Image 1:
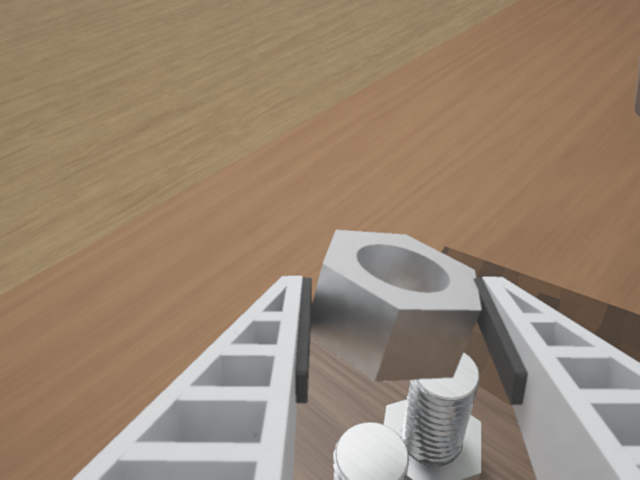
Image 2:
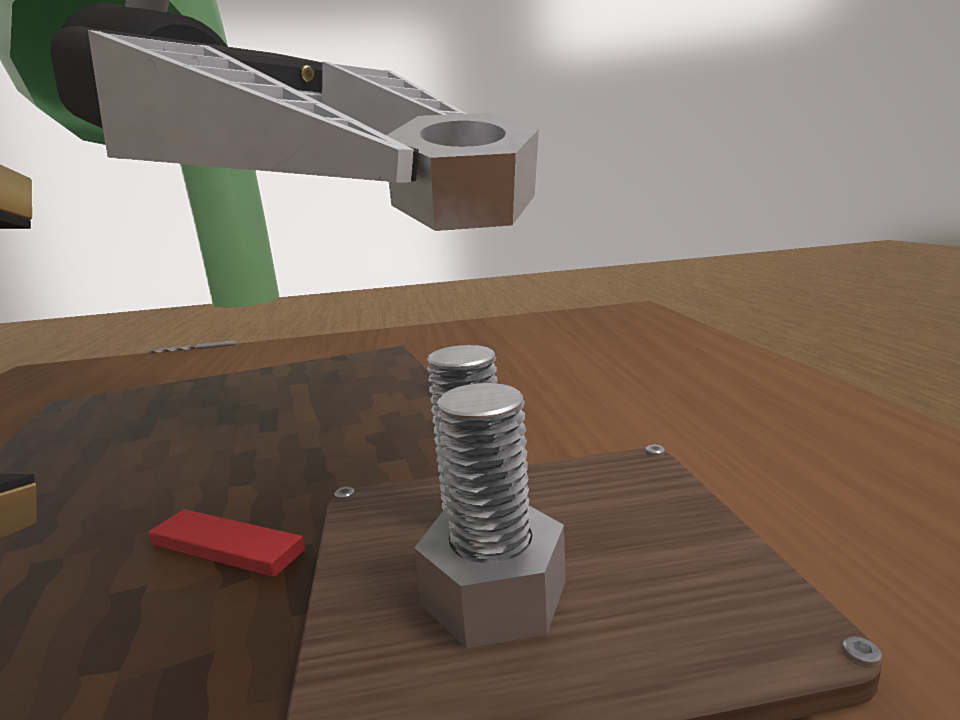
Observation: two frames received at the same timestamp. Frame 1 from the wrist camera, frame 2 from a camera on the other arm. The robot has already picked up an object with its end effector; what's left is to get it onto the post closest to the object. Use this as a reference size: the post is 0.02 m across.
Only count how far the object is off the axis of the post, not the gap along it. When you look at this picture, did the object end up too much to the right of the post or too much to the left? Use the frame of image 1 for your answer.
left
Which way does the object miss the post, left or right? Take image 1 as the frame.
left
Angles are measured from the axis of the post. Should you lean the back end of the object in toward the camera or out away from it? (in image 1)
toward
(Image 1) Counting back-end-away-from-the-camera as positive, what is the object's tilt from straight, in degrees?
19 degrees
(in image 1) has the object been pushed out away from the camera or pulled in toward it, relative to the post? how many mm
pushed out away from the camera, 5.4 mm
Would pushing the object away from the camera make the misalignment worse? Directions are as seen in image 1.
Yes
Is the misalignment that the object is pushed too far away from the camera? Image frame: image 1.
Yes
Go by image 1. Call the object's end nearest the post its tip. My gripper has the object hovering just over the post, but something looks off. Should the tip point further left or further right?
Further right.
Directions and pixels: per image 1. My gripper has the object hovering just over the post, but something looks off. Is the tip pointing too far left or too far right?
Too far left.
